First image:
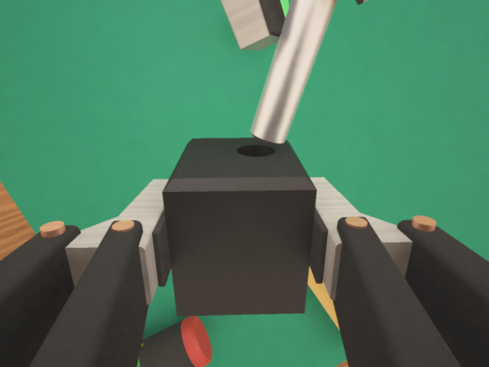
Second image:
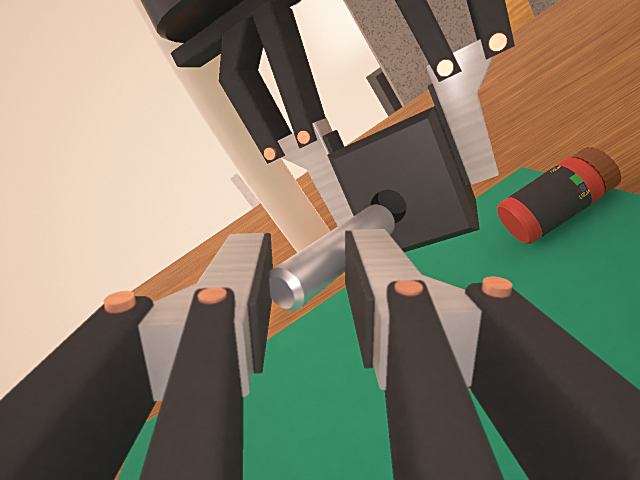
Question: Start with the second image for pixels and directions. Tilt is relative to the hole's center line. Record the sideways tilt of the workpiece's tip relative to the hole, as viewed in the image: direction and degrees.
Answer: Right, 16.1°
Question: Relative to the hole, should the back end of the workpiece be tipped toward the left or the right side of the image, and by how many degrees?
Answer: Toward the right side, 16.1 degrees
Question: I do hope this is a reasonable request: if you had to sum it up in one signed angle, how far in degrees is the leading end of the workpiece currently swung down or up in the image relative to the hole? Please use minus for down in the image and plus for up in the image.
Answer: +5.2°
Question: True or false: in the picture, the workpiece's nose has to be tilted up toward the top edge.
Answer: False
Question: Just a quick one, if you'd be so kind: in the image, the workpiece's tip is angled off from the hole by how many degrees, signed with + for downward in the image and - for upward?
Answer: -5.2°
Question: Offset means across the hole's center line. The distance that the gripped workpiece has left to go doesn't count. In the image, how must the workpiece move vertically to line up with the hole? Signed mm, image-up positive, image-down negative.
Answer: +3.7 mm
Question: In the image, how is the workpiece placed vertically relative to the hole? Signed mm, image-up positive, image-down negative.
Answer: -3.7 mm
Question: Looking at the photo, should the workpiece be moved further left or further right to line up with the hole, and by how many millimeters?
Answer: Further right, 1.8 mm
